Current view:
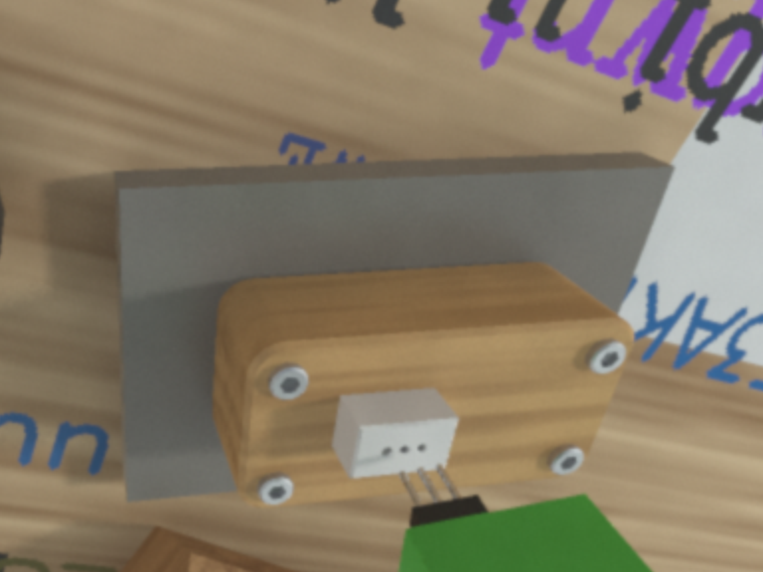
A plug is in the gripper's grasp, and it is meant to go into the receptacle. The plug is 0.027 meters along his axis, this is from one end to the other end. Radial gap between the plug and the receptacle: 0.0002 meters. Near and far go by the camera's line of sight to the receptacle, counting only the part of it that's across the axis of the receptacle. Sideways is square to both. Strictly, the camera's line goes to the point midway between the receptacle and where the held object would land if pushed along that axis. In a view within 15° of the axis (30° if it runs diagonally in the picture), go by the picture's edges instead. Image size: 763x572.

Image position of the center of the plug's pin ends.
(420,469)
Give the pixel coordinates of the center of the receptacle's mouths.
(404,450)
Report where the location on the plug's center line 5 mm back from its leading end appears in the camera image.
(436,498)
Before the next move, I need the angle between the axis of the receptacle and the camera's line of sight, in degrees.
48°
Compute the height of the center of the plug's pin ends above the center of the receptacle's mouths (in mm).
3.8 mm
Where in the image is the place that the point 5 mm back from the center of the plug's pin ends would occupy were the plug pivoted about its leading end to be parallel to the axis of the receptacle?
(437,495)
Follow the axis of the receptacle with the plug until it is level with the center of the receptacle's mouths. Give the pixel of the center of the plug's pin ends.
(408,451)
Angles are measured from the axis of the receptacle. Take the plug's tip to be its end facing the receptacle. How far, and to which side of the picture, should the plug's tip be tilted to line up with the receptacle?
3° to the left
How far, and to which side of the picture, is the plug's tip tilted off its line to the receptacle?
3° to the right
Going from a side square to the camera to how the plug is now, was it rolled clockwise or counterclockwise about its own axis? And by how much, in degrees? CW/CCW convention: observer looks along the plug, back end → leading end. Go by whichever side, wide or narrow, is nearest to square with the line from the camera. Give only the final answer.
Clockwise, 25°
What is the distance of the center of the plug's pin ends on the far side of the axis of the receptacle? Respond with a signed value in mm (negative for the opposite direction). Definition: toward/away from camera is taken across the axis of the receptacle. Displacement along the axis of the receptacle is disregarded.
0.6
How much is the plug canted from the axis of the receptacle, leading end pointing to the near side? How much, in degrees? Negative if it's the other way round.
5
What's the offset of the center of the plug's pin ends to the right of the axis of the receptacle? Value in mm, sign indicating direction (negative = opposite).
0.3
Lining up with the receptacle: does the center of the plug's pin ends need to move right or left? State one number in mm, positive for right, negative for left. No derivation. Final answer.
-0.3
